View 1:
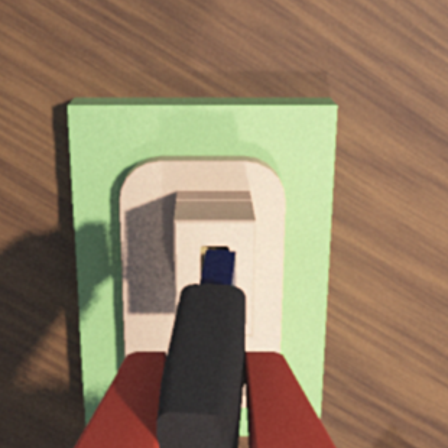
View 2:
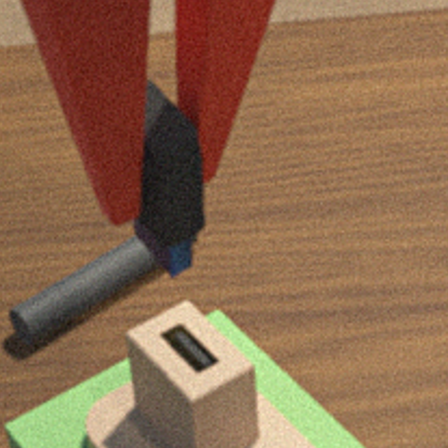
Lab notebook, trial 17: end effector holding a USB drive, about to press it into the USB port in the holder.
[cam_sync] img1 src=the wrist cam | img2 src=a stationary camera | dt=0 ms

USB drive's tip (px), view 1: [220, 283]
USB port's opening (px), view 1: [214, 280]
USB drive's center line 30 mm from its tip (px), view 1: [200, 426]
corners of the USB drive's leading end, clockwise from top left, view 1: [205, 248], [236, 249], [235, 317], [206, 316]
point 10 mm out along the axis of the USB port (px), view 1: [215, 303]
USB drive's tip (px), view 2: [163, 250]
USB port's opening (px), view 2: [189, 347]
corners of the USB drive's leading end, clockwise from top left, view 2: [133, 233], [154, 221], [193, 266], [172, 279]
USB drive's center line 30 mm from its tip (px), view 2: [155, 140]
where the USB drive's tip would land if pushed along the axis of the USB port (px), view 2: [171, 325]
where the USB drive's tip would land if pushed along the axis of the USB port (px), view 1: [218, 243]
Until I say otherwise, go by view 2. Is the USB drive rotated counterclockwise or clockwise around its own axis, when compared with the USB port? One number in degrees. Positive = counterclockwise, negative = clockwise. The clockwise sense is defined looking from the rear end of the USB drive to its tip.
0.0
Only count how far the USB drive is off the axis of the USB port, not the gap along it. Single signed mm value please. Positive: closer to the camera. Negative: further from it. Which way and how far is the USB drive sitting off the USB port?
-6
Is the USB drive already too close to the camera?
No
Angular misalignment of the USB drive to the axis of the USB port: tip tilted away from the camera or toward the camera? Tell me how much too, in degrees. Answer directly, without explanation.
away, 13.2°
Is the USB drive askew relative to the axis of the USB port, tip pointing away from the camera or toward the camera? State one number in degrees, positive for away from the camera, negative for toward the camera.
13.2
